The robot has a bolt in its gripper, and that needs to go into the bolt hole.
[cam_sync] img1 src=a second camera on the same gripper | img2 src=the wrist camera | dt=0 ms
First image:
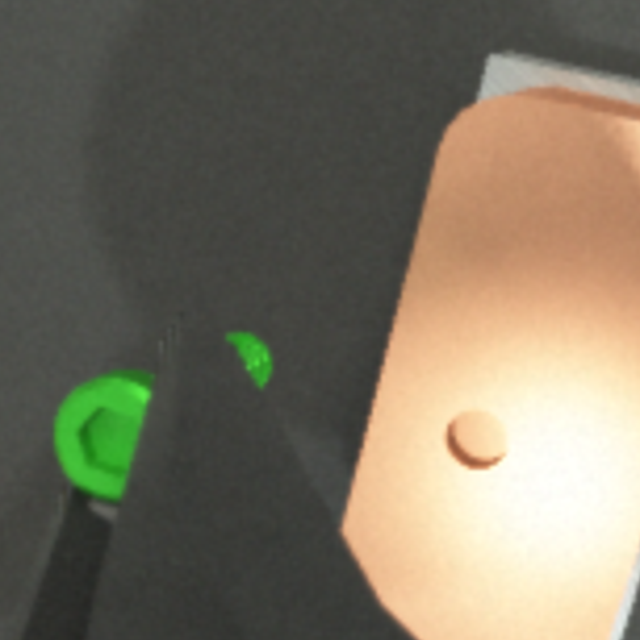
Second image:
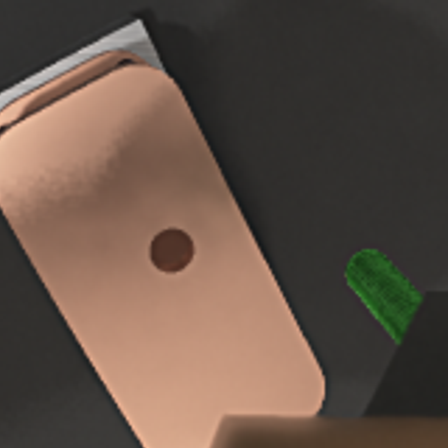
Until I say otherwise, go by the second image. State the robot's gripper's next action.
Tilt the bolt's rear end 5° up in the image, pivoting on its tip. Move the bolt 29.5 mm left and 1.5 mm down in the image. Then slide it straight in.
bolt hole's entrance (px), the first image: (476, 440)
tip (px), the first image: (243, 362)
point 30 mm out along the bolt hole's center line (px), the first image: (433, 501)
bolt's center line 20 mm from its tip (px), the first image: (198, 389)
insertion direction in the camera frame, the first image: [0.40, -0.19, 0.90]
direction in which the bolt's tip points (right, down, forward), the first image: [0.33, -0.13, 0.93]
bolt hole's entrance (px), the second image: (171, 250)
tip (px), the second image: (366, 269)
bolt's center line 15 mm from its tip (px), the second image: (395, 302)
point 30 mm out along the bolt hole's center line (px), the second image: (201, 297)
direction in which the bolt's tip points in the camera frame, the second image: [-0.36, -0.39, 0.85]
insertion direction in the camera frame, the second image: [-0.39, -0.31, 0.87]
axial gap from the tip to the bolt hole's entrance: 30.4 mm
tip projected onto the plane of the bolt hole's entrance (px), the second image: (315, 226)
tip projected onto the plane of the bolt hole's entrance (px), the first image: (309, 319)
